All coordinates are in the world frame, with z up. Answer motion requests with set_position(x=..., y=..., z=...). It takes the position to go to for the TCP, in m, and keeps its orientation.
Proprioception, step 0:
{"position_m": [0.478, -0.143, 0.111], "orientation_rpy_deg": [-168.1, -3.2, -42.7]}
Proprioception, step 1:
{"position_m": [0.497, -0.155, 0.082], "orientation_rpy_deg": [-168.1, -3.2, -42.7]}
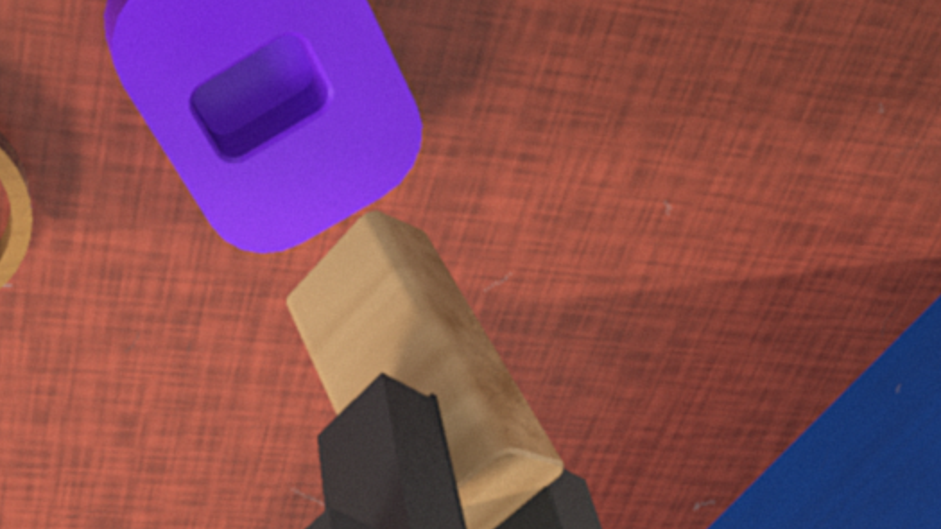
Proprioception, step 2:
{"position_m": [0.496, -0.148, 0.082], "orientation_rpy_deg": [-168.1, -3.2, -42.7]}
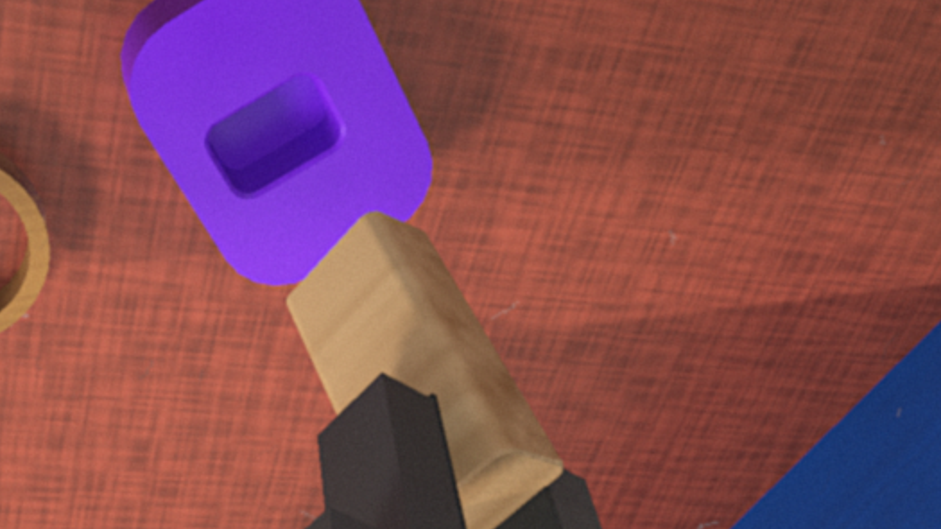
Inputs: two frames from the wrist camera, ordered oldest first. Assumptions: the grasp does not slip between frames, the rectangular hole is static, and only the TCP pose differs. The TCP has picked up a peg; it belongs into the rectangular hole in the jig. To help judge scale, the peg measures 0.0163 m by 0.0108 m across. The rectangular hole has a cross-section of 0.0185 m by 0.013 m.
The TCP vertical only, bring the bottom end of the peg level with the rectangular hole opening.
set_position(x=0.496, y=-0.148, z=0.038)
